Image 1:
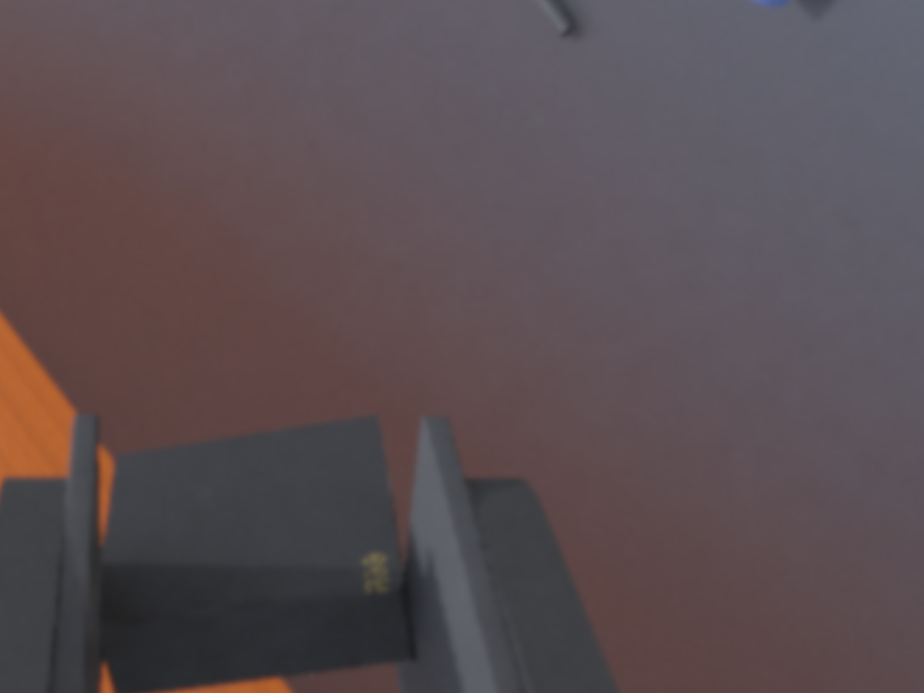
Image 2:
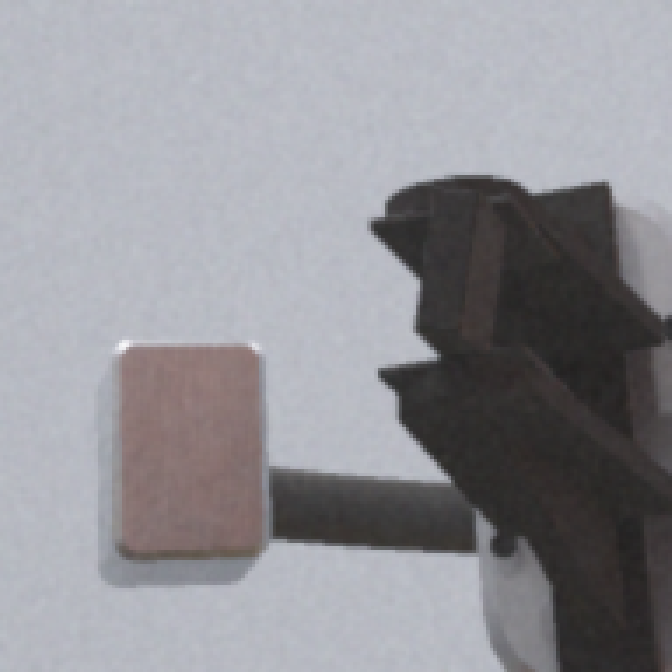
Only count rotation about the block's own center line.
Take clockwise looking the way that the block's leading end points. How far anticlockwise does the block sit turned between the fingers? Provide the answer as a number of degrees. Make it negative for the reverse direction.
+12.7
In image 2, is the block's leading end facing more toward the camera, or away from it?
toward
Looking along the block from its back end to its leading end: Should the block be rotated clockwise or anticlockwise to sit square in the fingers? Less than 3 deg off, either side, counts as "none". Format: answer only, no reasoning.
clockwise
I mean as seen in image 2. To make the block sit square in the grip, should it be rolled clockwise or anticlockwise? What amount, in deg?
12.7 deg anticlockwise
